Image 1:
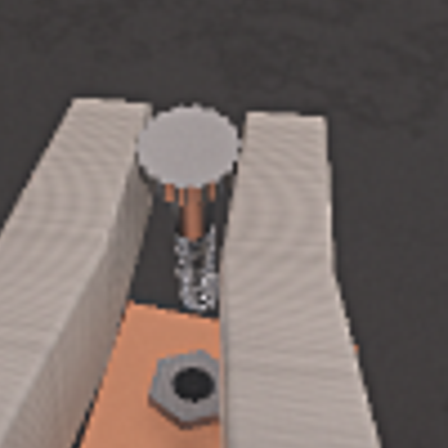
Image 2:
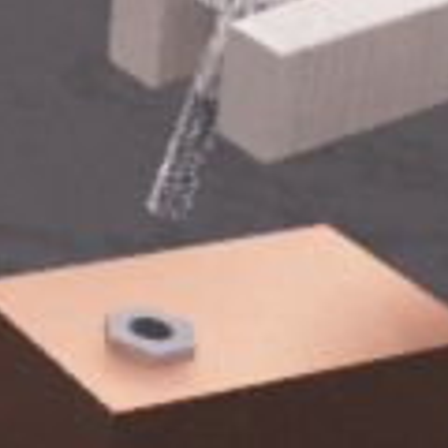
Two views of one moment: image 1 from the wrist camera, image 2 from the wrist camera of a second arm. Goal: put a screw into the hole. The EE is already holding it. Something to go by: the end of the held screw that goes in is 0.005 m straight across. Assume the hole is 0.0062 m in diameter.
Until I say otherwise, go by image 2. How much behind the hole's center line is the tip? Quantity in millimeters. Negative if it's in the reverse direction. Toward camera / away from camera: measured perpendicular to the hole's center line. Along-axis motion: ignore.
-1.0
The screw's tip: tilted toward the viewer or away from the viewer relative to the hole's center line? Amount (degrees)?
4° toward
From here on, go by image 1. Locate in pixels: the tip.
[198, 296]
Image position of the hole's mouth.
[193, 384]
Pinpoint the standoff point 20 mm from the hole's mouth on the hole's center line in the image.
[198, 293]
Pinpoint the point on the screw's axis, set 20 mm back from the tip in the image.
[192, 208]
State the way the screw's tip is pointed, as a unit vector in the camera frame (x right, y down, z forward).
[-0.07, 0.74, 0.67]
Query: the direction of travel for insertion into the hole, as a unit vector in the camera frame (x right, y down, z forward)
[-0.13, 0.83, 0.54]
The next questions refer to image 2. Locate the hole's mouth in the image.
[151, 329]
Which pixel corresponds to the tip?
[165, 210]
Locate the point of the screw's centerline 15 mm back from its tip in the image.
[204, 106]
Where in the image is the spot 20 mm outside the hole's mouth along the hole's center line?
[176, 193]
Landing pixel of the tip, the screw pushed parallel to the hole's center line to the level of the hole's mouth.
[143, 331]
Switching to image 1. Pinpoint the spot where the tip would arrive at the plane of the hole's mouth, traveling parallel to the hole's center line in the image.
[194, 377]
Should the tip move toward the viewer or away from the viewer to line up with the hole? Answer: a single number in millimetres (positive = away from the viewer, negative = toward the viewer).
-1.4
